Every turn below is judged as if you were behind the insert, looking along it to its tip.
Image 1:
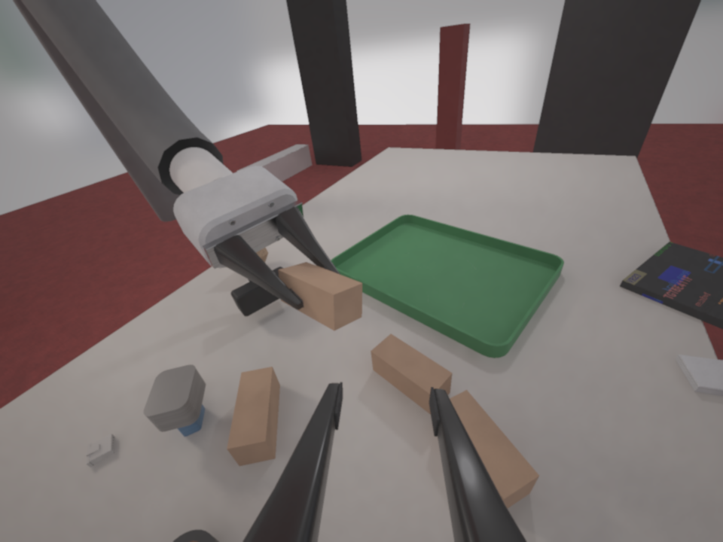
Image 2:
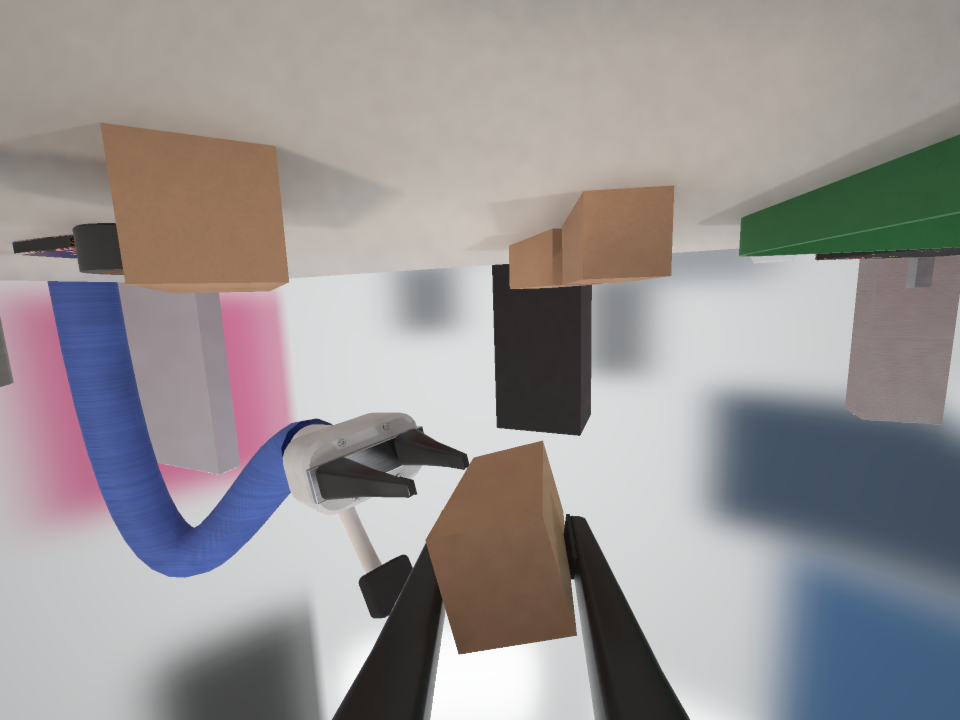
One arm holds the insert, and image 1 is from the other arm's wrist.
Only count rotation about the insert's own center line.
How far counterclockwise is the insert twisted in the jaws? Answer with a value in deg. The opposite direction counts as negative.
18
